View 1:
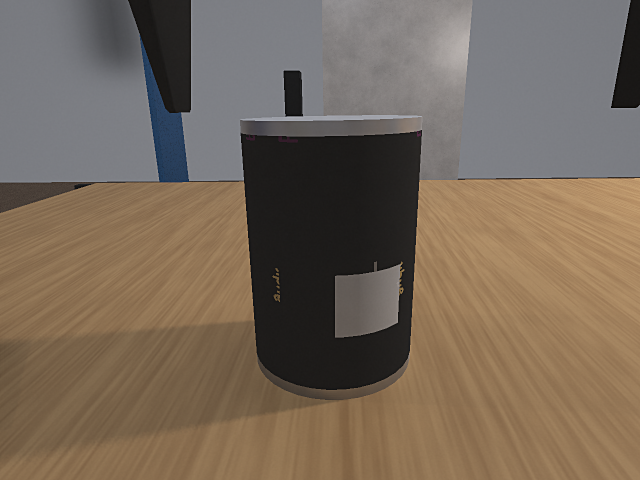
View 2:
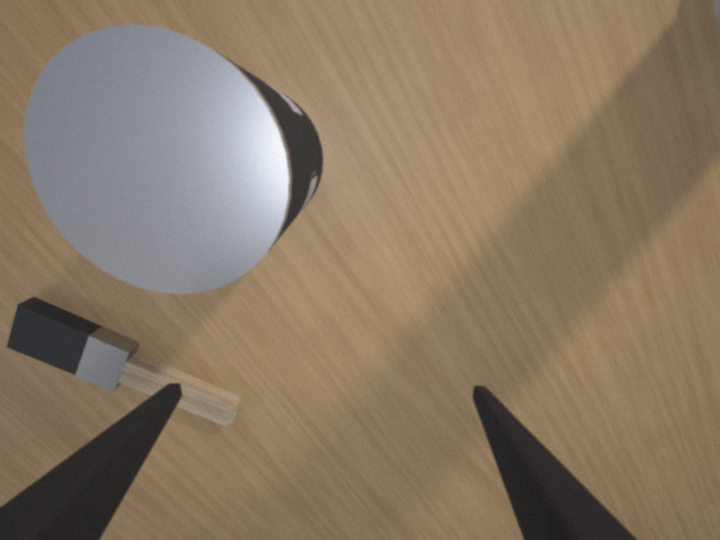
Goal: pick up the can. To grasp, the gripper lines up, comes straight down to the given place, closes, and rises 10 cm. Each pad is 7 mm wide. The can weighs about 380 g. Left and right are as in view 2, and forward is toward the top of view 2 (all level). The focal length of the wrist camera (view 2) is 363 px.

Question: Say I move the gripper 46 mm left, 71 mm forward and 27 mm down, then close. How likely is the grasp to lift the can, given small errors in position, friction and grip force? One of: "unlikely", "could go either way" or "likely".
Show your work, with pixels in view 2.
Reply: Open fingertips: [50, 168] and [338, 172]
Their height above the table: 87 mm
Way in: clear.
The fingers overlap it by 23 mm from their tips.
Width at the pads: 73 mm
Once gripped, the pads press on it head-on.
Weight: about 380 g
Center of mass: [225, 163], 1 mm horizontally from the middle of where it's gripped
The pads can hold that.
Answer: likely

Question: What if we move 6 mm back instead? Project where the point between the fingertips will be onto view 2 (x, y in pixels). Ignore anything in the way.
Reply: [328, 404]

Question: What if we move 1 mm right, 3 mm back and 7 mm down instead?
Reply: [332, 384]

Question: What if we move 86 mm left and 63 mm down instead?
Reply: [167, 309]

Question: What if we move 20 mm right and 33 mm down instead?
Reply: [379, 340]
